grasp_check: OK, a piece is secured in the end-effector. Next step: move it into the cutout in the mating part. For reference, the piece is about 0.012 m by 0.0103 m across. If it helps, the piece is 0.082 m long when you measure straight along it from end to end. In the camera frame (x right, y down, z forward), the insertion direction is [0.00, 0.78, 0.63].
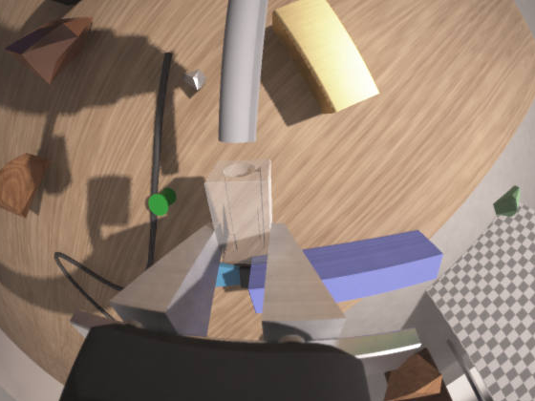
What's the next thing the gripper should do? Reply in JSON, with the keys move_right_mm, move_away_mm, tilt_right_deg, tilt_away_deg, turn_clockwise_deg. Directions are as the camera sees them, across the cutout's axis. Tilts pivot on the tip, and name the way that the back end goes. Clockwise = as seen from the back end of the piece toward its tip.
{"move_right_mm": 0.8, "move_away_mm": 4.2, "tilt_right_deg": -7, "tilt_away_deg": -7, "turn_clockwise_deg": -8}
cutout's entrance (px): (239, 169)
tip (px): (234, 139)
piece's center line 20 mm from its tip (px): (237, 78)
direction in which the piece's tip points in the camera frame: [-0.09, 0.86, 0.51]
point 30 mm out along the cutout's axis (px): (232, 86)
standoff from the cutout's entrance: 12.9 mm
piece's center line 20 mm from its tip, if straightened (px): (229, 78)
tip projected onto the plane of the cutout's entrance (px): (237, 174)
